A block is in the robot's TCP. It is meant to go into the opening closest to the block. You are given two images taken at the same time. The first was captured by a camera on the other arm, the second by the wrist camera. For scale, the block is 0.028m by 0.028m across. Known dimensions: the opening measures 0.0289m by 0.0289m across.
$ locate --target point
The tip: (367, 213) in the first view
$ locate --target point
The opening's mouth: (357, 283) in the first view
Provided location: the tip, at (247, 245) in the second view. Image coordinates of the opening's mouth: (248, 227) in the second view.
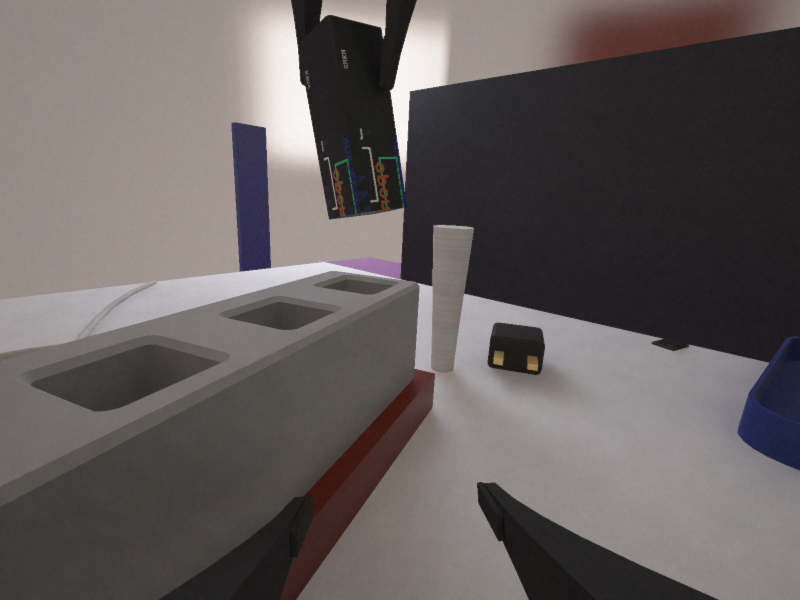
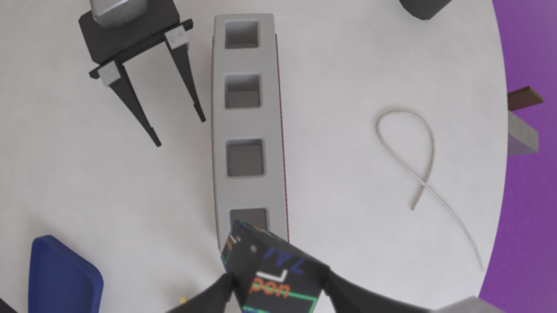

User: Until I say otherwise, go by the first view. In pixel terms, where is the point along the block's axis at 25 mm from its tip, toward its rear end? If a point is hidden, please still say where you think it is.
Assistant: (358, 158)
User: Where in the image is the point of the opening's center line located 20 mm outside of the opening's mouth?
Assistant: (358, 242)
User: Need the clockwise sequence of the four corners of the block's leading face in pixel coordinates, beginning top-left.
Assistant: (327, 219), (360, 212), (408, 207), (373, 214)
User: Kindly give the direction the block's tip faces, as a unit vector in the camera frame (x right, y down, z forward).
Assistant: [0.15, 0.97, 0.18]
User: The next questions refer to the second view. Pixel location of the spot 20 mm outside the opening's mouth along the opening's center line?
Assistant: (248, 232)
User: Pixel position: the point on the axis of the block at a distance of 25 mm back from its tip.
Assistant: (256, 256)
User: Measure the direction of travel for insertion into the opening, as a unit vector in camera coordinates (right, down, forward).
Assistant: [-0.11, 0.08, 0.99]
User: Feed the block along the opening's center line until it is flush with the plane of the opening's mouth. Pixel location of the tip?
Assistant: (247, 234)
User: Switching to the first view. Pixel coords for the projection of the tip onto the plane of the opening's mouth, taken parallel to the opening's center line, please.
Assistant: (365, 281)
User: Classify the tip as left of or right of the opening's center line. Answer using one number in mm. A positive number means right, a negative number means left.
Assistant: 4
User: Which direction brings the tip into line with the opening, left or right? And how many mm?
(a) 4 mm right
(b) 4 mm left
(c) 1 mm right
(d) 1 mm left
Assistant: b
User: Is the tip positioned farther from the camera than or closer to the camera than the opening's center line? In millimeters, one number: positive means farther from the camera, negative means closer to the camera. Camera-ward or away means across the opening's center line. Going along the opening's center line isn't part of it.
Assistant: 5
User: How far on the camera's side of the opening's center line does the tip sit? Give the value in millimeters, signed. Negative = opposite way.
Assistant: -5
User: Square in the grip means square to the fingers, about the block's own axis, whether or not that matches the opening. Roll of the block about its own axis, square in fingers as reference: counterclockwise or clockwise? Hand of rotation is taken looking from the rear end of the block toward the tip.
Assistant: clockwise
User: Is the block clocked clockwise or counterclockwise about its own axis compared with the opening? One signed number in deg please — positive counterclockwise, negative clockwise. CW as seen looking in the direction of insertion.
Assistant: -26
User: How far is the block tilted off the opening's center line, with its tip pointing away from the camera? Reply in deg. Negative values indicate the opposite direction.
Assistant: -5
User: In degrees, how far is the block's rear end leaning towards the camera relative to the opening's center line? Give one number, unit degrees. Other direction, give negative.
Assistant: -5
